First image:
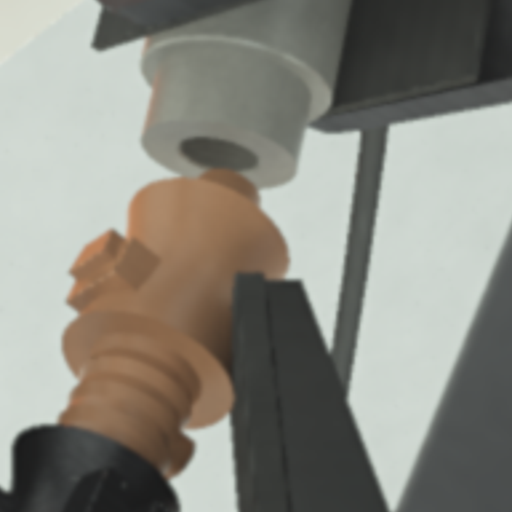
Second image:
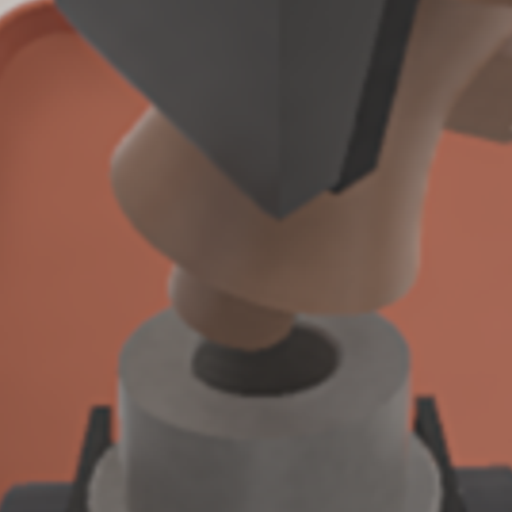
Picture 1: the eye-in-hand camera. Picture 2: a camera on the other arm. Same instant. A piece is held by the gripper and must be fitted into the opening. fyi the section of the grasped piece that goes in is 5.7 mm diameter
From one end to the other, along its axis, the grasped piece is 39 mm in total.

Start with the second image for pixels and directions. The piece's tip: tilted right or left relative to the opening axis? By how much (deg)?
19° left

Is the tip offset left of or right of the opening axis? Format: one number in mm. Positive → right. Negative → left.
-2

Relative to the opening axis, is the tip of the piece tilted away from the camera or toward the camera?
away

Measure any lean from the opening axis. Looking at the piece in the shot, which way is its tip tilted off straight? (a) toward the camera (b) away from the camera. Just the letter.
b
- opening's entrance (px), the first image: x=218, y=156
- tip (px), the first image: x=229, y=193
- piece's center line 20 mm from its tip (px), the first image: x=139, y=385
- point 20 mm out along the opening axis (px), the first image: x=165, y=393
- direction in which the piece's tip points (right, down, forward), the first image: [0.37, -0.73, 0.57]
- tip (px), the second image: x=228, y=306
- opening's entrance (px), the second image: x=265, y=354
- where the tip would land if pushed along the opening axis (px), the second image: x=229, y=360
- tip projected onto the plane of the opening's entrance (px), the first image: x=235, y=163
